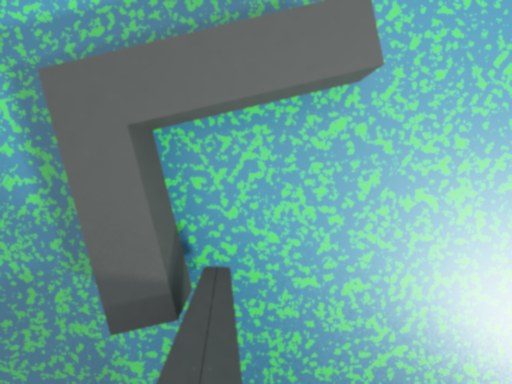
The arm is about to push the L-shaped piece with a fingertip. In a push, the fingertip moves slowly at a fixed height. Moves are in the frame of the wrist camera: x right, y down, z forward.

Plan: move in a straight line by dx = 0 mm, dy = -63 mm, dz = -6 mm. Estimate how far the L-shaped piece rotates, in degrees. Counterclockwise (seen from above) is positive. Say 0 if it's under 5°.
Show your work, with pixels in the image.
The push goes from (217, 275) to (216, 67).
In the image, it goes mostly up.
The center of mass is at (183, 134).
The push's line passes right of the center of mass.
Pushing up, right of the center of mass, turns it counterclockwise.
Answer: 7

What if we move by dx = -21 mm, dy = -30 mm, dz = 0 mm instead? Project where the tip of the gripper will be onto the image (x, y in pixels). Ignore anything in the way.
(151, 178)

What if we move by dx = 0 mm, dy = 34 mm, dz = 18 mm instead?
(222, 361)

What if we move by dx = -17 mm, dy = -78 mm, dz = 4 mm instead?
(164, 29)
